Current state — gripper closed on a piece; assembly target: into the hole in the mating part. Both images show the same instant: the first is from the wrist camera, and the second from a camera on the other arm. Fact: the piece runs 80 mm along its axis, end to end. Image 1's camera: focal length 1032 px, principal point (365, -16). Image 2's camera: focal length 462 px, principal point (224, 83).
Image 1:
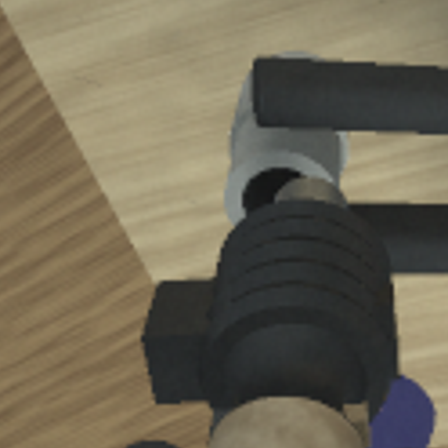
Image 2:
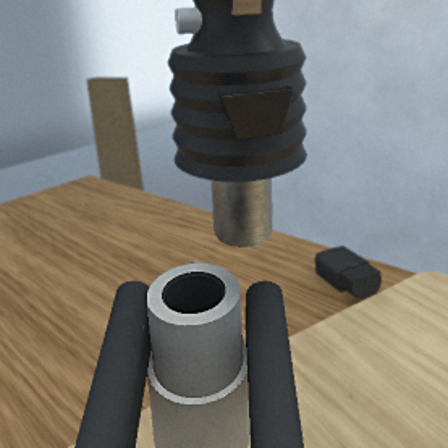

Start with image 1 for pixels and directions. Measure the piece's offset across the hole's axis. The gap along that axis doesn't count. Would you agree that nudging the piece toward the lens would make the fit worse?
Yes
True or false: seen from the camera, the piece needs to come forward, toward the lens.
False
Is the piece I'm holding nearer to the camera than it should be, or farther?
It's nearer than it should be.
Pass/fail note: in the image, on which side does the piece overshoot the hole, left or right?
Right
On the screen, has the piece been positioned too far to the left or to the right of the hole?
It has been positioned too far to the right.
